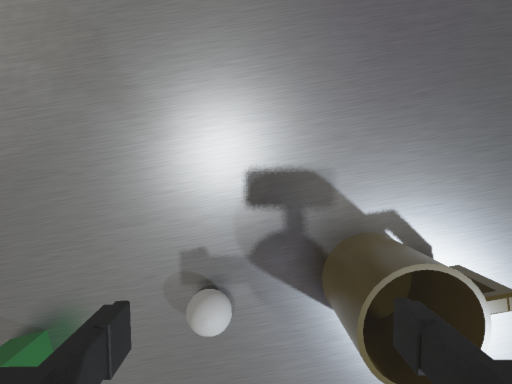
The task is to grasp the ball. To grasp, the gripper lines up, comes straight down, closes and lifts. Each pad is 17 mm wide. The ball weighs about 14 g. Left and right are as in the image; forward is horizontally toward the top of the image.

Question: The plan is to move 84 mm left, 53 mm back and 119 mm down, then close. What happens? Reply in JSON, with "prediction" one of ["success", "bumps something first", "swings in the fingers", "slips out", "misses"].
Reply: {"prediction": "bumps something first"}
